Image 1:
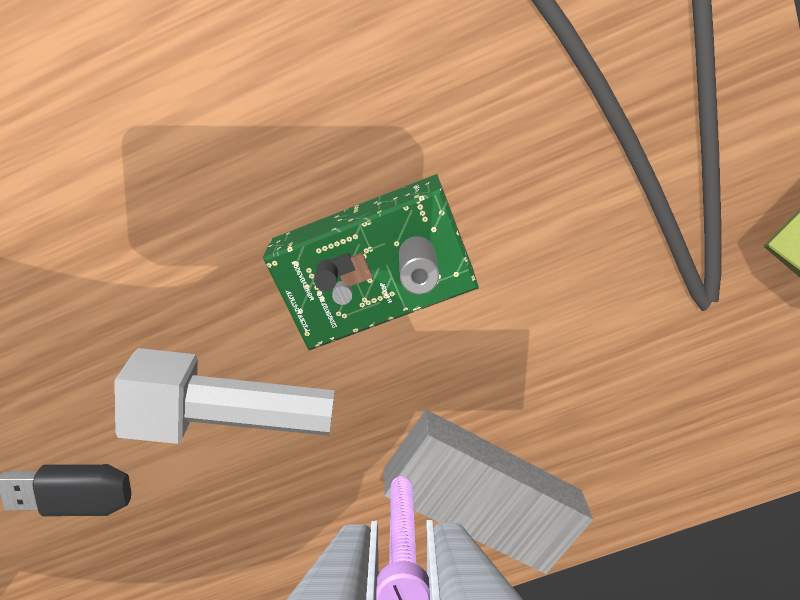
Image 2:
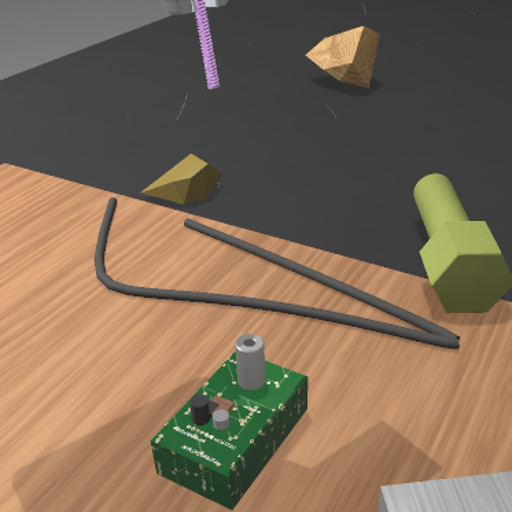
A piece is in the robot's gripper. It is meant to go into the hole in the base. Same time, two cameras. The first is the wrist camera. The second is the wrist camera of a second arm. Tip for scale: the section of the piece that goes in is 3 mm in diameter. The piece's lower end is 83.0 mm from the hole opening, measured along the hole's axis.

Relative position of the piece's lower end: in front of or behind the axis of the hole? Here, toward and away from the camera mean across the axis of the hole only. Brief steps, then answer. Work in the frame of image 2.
Image 2: leading end at [214, 87], hole at [249, 342]
Image 1: leading end at [401, 485], hole at [419, 276]
Let g be the gap along the axis, d the offset away from image 2's camera, and s the offset to the right in image 2
s ≈ -6.0 mm
In image 2 it looks 62.3 mm out along the axis: 0.77 g + 0.64 d + 0.01 s = 62.3
In image 1 it looks 27.5 mm out along the axis: 0.36 g - 0.7 d + 0.62 s = 27.5
Solving: g = 82.7 mm, d = -2.1 mm
Final answer: In front
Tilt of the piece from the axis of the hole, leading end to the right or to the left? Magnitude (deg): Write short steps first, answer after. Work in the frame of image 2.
Leading end at [214, 87]
10 mm back along its center line: [206, 44]
If it were straight, that would be at [211, 44]
The difference has a component of 4.8 px to the left
At about 4.27 px/mm, that's 4.8 / 4.27 = 1.1 mm
Its back end leans asin(1.1 / 10) = 6° that way, so its leading end points to the right
Final answer: Right, 6°
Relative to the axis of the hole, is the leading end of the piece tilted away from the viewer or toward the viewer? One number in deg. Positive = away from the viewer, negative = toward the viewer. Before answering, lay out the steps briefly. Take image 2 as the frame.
If it were straight, the piece would be seen about 71° from end-on
It's seen about 79° from end-on
Its back end leans 79 - 71 = 8° away from the viewer, so its leading end points toward the viewer
Final answer: -8
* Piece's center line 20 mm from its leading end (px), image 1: [402, 571]
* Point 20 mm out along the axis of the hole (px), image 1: [423, 310]
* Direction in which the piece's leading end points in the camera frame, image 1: [0.00, -0.22, 0.98]
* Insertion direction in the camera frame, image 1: [-0.02, -0.39, 0.92]
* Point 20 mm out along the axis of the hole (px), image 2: [247, 292]
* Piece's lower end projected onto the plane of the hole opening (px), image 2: [231, 347]
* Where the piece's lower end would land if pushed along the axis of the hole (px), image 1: [394, 269]
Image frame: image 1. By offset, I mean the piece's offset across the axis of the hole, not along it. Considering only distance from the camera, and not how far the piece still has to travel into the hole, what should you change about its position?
Move it farther from the camera
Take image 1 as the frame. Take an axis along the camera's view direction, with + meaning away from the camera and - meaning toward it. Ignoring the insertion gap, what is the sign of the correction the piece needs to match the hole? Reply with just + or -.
+
